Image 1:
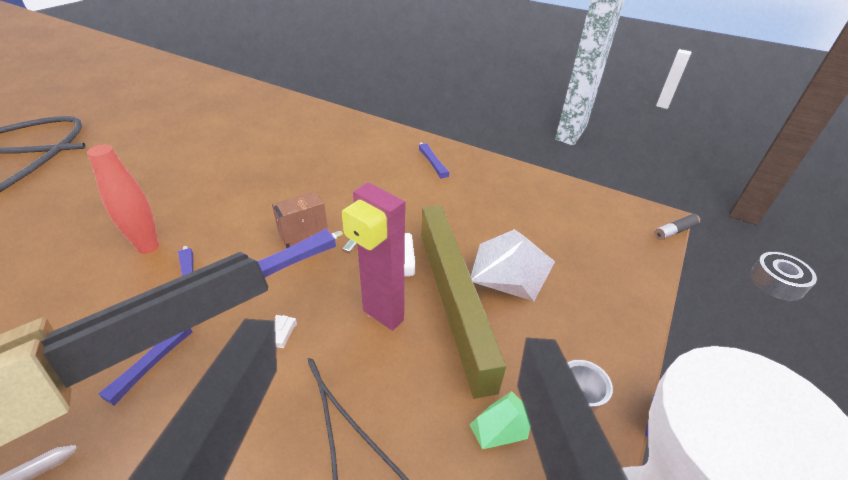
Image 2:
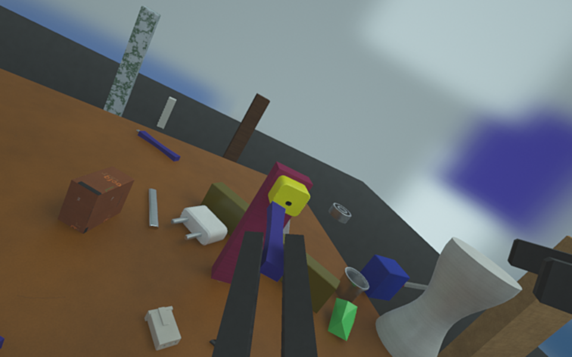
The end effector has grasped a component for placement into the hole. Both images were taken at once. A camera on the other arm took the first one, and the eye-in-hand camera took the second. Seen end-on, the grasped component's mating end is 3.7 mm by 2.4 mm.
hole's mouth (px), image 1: [356, 233]
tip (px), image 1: [341, 232]
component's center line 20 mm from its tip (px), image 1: [308, 248]
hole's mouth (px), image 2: [288, 203]
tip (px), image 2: [276, 203]
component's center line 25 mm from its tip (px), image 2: [275, 224]
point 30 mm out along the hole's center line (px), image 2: [299, 232]
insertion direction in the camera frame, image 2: [-0.18, -0.44, 0.88]
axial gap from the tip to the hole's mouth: 3.0 mm
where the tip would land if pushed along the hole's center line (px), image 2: [275, 201]
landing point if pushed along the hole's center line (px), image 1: [345, 230]
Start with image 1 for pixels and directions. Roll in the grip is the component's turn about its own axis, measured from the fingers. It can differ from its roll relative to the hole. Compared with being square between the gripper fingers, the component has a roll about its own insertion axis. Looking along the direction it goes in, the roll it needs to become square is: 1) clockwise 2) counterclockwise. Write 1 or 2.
2
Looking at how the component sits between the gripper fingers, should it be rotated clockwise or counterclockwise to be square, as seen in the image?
Counterclockwise
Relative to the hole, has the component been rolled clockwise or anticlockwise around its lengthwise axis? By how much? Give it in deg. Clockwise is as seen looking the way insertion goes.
Can't tell exactly from this view: probably between 29° clockwise and 11° anticlockwise. I'd look again from closer, or from another side.
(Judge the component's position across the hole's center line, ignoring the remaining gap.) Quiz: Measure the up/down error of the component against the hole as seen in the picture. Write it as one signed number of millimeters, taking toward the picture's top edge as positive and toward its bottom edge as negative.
+4.7 mm
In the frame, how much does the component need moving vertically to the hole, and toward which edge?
4.7 mm, toward the bottom edge
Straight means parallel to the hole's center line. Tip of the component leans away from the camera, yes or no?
No
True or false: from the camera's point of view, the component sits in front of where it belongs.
False
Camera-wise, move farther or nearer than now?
Nearer
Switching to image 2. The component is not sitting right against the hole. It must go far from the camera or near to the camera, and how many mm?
Far from the camera, by 4.5 mm.
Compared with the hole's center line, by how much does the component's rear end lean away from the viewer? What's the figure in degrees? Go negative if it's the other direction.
-9
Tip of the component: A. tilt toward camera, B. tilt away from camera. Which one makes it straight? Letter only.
A
